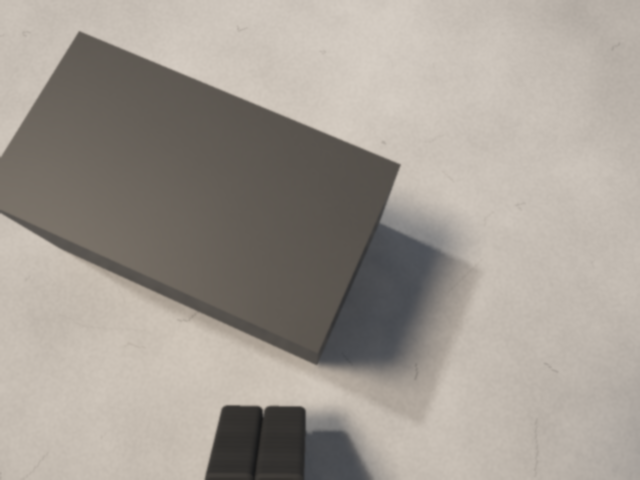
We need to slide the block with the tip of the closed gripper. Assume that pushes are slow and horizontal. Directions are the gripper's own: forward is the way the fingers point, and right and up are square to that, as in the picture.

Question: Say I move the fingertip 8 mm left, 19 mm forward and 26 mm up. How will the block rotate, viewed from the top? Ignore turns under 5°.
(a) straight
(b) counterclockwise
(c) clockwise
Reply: b
